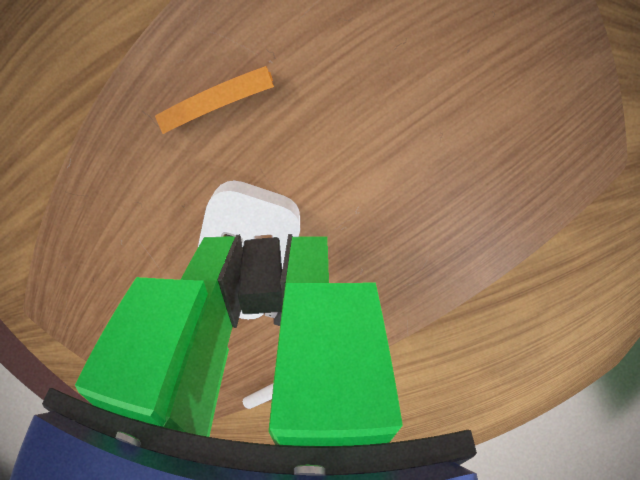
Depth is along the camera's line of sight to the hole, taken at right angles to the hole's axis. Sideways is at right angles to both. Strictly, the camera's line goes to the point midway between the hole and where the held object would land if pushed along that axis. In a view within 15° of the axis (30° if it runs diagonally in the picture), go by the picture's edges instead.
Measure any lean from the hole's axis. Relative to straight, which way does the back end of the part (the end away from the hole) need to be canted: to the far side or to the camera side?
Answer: Far side

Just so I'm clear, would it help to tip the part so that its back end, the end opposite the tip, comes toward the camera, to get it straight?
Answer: No

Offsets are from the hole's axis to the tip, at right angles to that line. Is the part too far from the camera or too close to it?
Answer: Too close to the camera, by 17.5 mm.

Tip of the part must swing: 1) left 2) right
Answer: 2

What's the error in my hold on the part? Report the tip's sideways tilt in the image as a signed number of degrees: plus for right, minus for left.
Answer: -4°

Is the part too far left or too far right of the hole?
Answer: right

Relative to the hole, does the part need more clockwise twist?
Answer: Yes.

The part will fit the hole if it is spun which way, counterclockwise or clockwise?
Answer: clockwise
